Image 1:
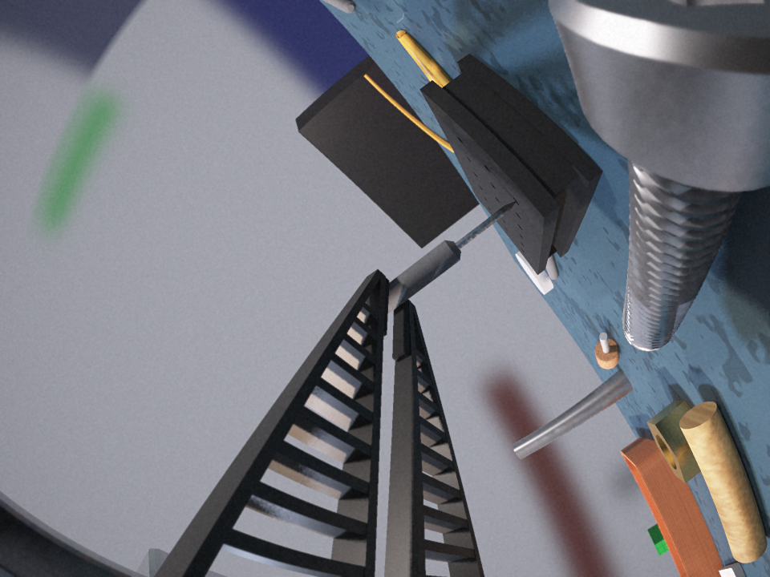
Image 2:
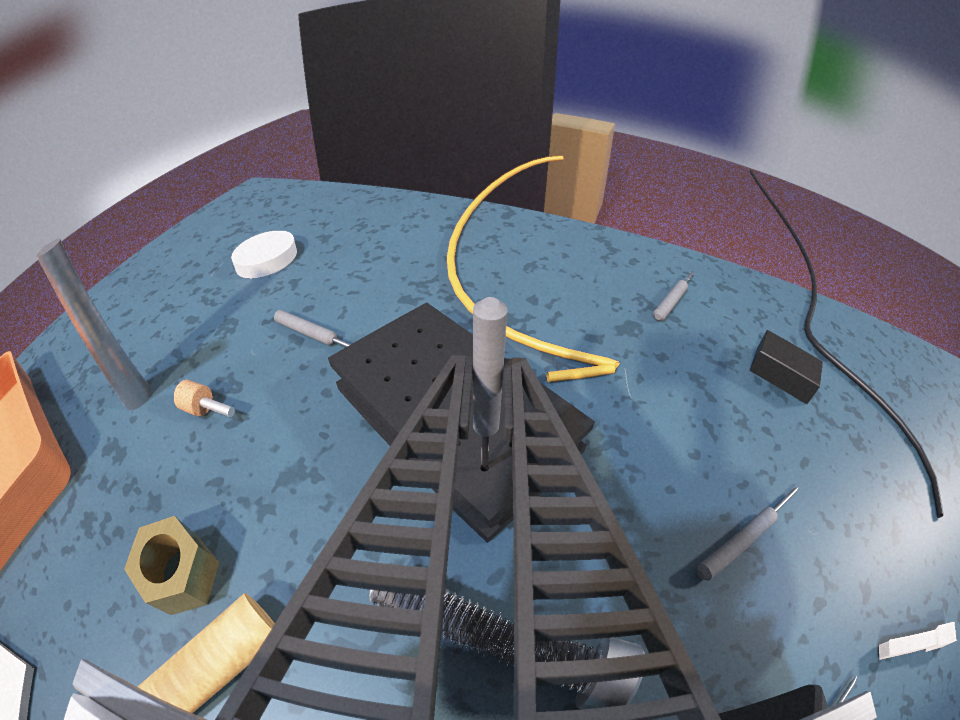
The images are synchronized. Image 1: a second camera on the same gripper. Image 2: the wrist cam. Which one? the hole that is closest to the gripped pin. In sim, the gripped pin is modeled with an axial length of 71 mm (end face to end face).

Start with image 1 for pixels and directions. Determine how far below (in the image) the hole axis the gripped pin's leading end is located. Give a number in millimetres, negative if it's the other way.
0.0
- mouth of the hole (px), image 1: [516, 201]
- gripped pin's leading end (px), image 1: [515, 201]
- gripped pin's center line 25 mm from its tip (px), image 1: [451, 250]
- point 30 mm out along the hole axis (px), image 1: [439, 260]
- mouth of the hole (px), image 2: [484, 467]
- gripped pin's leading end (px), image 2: [484, 467]
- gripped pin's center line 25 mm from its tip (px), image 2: [486, 425]
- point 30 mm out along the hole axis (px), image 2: [486, 415]
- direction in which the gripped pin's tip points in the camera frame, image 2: [-0.01, 0.71, 0.71]
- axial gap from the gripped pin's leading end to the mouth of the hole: 0.2 mm
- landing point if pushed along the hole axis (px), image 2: [484, 468]
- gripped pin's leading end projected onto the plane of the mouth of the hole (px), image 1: [516, 201]
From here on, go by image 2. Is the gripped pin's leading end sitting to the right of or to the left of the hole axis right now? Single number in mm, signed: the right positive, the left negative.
0.0
